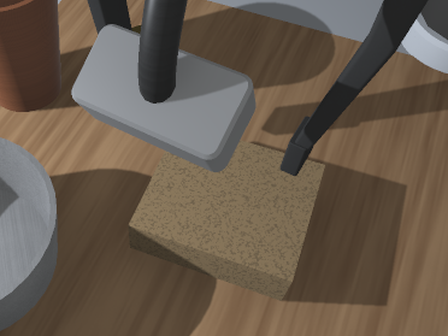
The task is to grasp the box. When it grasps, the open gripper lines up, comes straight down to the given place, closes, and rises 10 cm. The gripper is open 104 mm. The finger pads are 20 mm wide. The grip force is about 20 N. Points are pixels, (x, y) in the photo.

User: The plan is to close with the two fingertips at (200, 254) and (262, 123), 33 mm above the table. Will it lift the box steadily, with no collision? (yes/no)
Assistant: no
